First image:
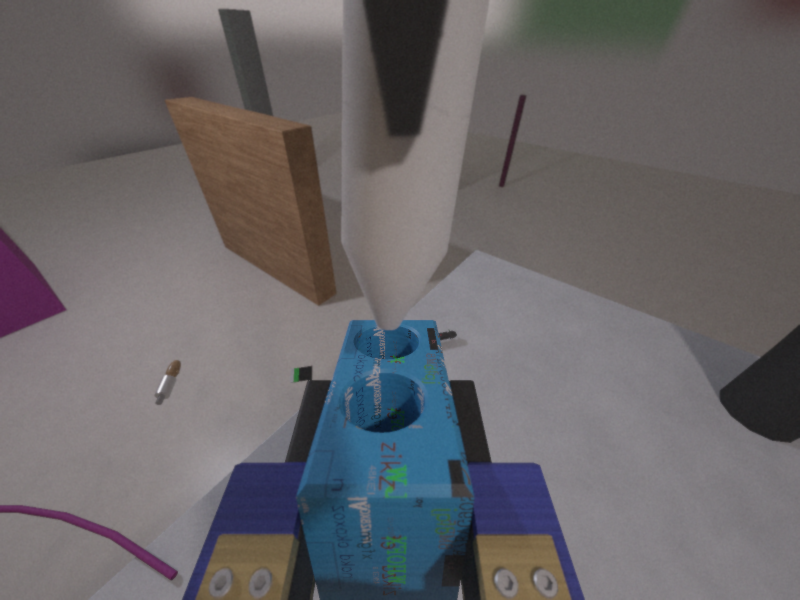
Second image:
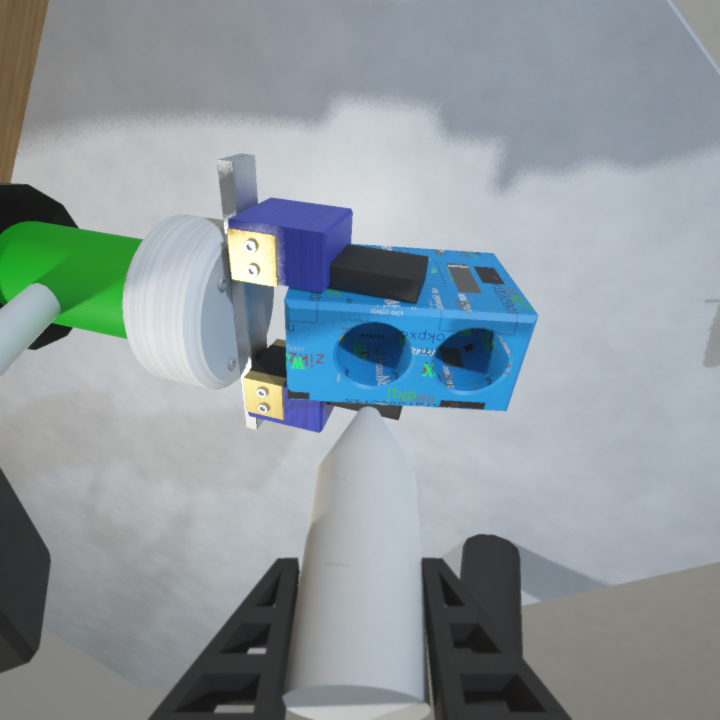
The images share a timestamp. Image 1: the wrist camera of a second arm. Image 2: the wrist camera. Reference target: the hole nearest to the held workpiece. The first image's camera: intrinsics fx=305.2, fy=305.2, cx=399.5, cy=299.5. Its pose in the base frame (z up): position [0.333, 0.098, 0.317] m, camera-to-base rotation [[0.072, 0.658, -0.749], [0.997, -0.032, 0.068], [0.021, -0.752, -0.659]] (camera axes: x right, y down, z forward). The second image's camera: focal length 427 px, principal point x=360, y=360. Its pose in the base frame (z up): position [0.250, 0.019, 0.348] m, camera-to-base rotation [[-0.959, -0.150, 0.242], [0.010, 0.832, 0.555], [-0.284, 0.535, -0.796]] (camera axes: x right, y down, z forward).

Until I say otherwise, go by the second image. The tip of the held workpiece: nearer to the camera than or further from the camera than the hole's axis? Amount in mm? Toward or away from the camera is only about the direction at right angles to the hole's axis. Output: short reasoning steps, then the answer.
The second image: leading end at x=368, y=414, hole at x=374, y=357
The first image: leading end at x=387, y=323, hole at x=383, y=396
Let g be the gap along the axis, d the offset away from the second image's camera, and s the offset to the right in the second image
s ≈ -2.2 mm
In the second image it looks 16.3 mm out along the axis: 0.55 g + 0.83 d + 0.01 s = 16.3
In the first image it looks 18.6 mm out along the axis: 0.73 g + 0.02 d + 0.68 s = 18.6
Solving: g = 27.5 mm, d = 1.4 mm
So: 1.4 mm further
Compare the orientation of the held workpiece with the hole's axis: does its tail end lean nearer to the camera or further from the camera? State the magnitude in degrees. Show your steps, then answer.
Leading end at x=368, y=414
50 mm back along its center line: x=360, y=600
If it were straight, that would be at x=370, y=589
The difference has a component of 12.1 px further from the camera
At about 2.74 px/mm, that's 12.1 / 2.74 = 4.4 mm
Its tail end leans asin(4.4 / 50) = 5° that way, so its leading end points nearer to the camera
So: 5 deg further
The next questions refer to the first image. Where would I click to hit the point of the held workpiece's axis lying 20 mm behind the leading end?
x=394, y=252
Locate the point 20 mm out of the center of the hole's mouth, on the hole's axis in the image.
x=382, y=342
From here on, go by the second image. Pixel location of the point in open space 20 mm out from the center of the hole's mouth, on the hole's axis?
x=375, y=394
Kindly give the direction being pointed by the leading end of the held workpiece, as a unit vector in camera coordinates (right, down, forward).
[0.05, -0.63, 0.78]
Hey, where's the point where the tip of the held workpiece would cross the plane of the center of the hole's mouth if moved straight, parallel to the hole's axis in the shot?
x=367, y=361
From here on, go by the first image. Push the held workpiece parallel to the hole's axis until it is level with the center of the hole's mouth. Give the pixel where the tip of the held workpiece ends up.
x=389, y=401
